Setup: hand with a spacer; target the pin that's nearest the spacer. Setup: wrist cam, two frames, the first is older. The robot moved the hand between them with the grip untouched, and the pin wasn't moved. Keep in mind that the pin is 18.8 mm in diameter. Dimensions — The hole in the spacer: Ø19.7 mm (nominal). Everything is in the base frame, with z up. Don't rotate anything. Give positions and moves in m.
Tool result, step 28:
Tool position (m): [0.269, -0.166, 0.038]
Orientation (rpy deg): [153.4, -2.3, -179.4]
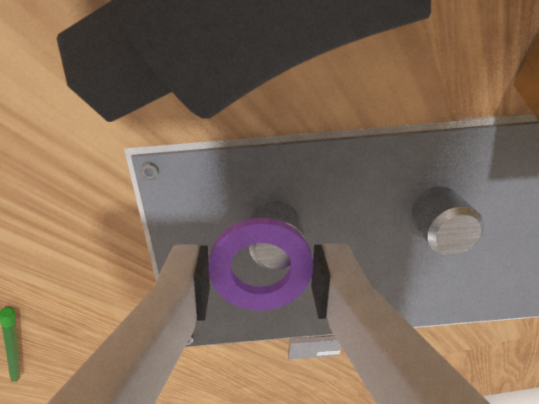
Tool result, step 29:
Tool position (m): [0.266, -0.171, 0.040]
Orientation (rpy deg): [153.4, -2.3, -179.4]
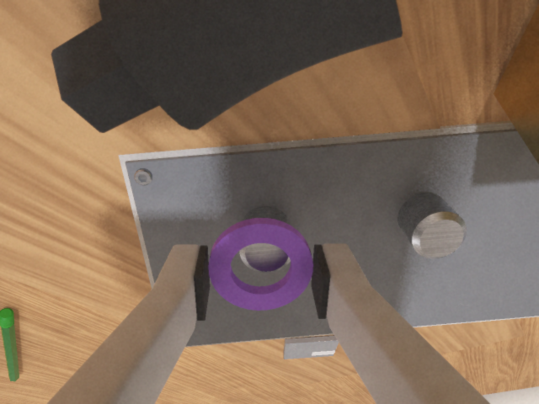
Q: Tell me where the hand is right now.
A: [0.266, -0.171, 0.040]
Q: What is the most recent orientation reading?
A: [153.4, -2.3, -179.4]
